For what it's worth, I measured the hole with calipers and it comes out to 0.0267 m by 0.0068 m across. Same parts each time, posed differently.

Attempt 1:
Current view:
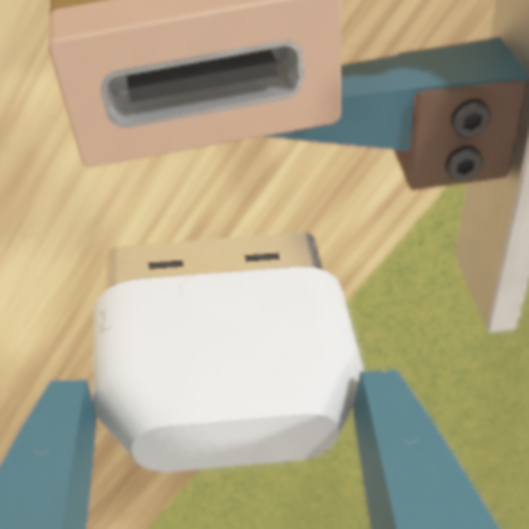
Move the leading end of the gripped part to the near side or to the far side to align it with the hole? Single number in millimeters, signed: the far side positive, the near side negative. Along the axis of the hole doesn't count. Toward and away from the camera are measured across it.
-9.6

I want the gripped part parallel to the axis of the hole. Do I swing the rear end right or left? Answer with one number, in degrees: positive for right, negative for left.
+3

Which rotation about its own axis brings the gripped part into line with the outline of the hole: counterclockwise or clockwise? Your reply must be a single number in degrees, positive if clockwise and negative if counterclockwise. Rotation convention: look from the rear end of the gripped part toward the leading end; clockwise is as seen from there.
-5

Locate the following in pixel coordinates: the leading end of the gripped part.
[211, 257]

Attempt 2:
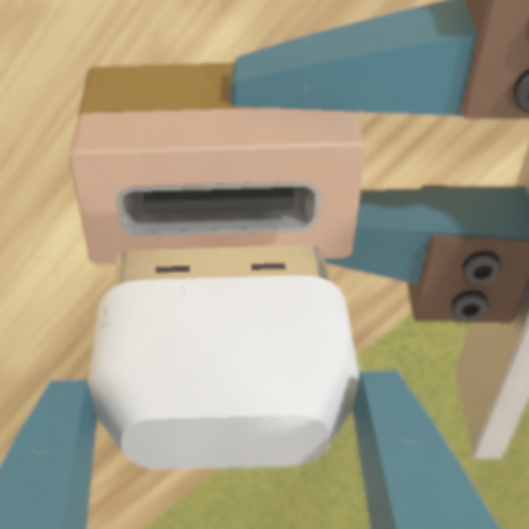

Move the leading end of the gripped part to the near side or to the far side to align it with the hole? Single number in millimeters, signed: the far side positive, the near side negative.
0.0

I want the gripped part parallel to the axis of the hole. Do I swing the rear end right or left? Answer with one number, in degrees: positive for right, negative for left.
0

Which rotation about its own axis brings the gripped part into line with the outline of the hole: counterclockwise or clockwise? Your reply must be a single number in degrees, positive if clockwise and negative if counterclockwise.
0

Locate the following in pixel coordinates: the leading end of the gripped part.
[220, 266]

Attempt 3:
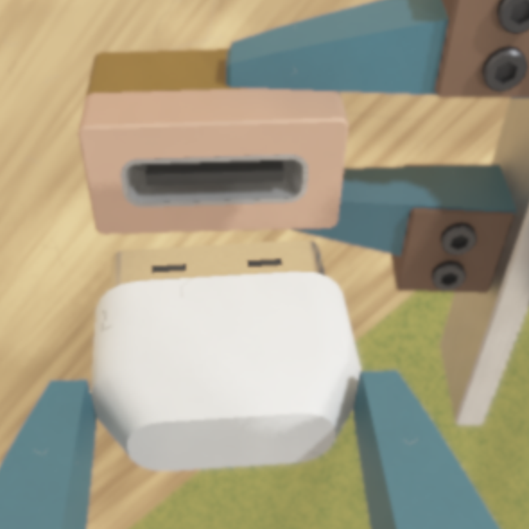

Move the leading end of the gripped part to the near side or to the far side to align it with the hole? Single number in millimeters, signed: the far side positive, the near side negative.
+3.1

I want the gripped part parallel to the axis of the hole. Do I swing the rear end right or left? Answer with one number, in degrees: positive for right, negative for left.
-3

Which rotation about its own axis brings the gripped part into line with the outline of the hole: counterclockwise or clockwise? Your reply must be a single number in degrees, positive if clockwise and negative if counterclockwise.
0

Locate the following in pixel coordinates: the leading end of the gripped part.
[215, 263]

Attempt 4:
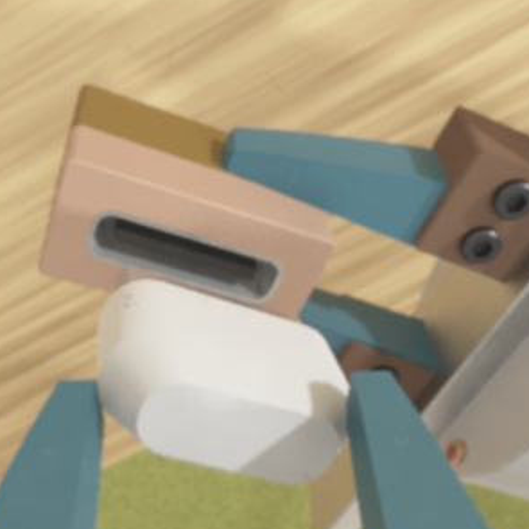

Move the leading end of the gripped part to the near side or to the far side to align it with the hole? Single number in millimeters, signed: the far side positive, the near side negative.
-1.7

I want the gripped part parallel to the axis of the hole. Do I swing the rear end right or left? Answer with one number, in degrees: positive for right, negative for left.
-5

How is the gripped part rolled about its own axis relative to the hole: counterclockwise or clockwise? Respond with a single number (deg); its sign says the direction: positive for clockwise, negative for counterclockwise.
+2

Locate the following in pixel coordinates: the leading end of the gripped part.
[208, 313]

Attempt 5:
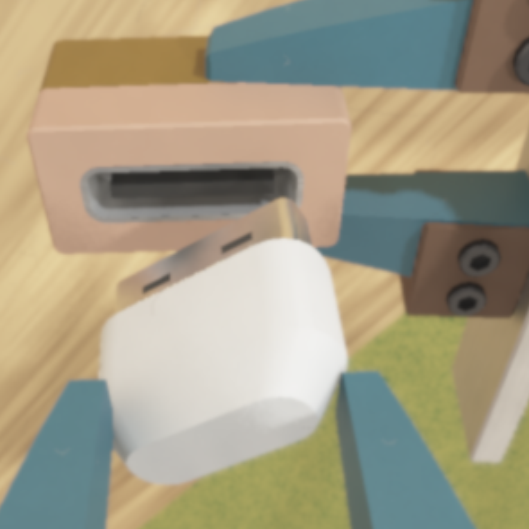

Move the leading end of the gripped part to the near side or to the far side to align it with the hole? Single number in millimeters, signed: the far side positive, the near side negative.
-4.6

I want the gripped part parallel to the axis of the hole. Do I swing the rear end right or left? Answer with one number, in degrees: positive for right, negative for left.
-2

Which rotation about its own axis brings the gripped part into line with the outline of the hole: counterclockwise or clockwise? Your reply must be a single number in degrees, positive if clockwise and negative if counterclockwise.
+31

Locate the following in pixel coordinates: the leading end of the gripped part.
[208, 256]

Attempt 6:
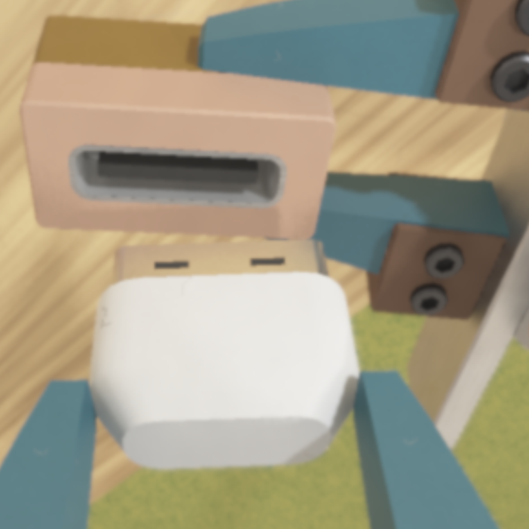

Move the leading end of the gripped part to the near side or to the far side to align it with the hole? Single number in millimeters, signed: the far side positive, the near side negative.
-5.0

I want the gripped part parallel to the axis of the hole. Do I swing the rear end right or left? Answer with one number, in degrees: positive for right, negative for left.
0

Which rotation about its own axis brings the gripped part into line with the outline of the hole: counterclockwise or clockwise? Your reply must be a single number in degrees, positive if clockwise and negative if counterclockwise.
+5

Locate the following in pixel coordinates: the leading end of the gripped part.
[219, 260]

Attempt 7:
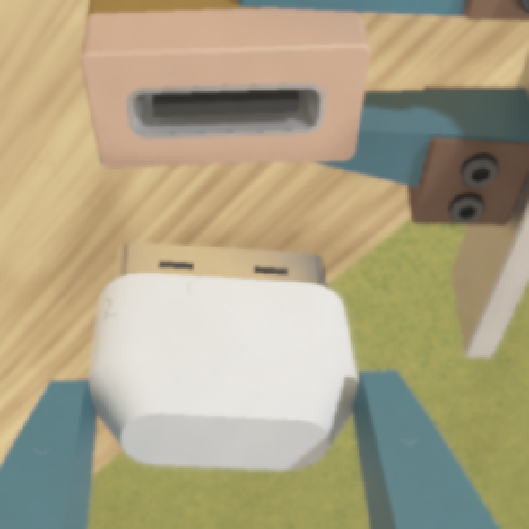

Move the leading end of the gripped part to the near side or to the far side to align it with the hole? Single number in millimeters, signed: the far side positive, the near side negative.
-4.1

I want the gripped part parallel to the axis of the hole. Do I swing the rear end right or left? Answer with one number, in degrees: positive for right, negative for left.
0

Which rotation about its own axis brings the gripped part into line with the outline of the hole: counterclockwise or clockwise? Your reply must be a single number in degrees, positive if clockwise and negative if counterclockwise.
-7

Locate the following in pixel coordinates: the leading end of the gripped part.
[220, 266]

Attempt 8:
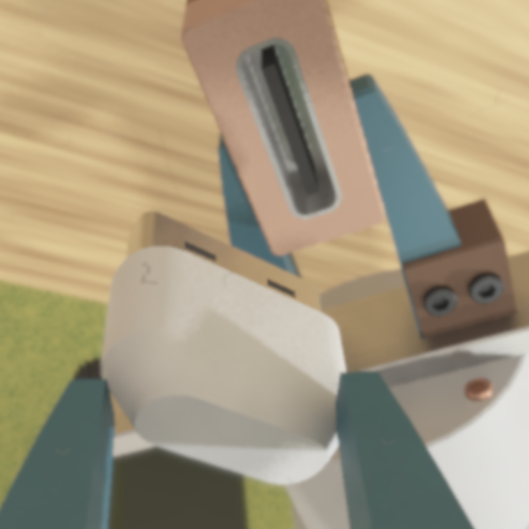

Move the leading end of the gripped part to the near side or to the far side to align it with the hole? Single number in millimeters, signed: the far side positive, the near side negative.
-4.9

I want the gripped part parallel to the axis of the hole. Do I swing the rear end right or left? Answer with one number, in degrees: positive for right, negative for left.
-2

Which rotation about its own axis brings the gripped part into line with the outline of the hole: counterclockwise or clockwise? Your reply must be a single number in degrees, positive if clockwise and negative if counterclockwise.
+37

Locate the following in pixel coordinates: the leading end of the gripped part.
[227, 266]
